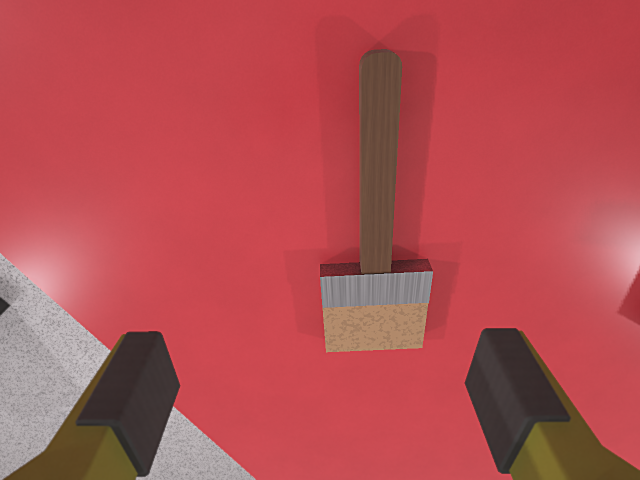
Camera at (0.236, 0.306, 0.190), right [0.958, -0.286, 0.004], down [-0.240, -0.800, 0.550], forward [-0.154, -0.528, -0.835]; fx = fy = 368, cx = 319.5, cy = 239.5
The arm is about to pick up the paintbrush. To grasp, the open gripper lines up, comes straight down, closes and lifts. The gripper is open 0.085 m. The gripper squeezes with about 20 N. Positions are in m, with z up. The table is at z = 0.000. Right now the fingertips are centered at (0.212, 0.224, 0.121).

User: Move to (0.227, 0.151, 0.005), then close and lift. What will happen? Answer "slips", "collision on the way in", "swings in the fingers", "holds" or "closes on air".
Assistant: holds

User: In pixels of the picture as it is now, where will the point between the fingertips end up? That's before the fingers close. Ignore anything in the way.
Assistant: (374, 277)

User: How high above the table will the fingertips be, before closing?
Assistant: 0.005 m
